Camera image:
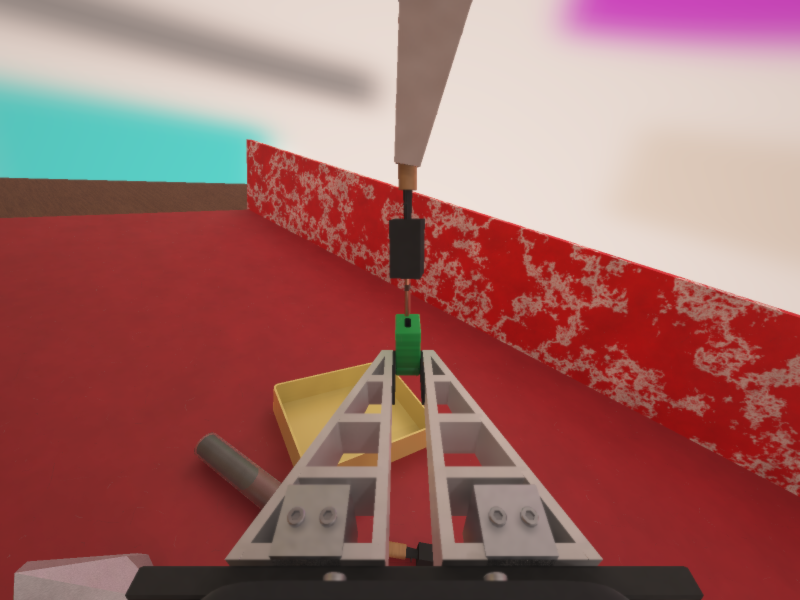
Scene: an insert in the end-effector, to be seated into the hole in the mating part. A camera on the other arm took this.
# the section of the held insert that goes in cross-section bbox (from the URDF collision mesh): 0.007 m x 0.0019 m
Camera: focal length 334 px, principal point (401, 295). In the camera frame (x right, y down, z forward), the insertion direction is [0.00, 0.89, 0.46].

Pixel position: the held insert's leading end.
(407, 314)

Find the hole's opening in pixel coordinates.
(407, 322)

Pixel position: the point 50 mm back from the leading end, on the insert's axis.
(407, 196)

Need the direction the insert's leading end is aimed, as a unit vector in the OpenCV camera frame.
[0.00, 0.96, 0.27]

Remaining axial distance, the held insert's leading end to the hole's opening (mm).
2.4 mm

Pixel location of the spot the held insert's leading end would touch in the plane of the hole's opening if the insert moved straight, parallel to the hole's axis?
(407, 318)

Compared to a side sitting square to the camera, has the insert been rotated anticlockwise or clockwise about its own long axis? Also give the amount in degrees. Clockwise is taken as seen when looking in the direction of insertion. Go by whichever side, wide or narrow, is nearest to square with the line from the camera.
Can't tell exactly from this view: probably between 29.0° clockwise and 1.0° clockwise. I'd look again from closer, or from another side.

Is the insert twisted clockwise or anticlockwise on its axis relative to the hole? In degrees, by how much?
Can't tell exactly from this view: probably between 16.0° clockwise and 12.0° anticlockwise. I'd look again from closer, or from another side.

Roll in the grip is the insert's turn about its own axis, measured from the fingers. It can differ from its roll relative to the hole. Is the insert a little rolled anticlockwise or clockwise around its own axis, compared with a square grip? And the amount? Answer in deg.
Hard to tell from this view: somewhere between 29.0° clockwise and 1.0° clockwise. A closer look or another angle would help.

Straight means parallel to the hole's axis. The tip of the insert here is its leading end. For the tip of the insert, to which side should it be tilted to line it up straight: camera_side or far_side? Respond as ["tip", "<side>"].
["tip", "far_side"]

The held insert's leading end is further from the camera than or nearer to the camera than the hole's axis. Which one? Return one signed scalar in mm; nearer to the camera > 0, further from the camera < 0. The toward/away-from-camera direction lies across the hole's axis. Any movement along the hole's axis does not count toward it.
-3.3
